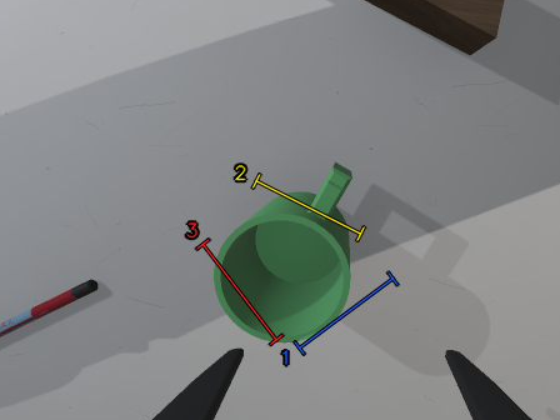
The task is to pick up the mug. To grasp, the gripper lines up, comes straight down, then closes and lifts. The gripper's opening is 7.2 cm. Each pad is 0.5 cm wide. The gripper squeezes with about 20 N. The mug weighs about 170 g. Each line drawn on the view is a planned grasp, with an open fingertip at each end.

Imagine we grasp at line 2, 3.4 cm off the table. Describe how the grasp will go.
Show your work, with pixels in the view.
Open fingertips: (256, 181) and (360, 233)
Way in: clear.
The fingers overlap it by 4.1 cm from their tips.
Width at the pads: 2.8 cm
Once gripped, the pads press on it head-on.
Weight: about 170 g
Center of mass: (298, 245), 2.5 cm horizontally from the middle of where it's gripped
The pads can hold that.
Answer: It's held firmly, and lifts cleanly.
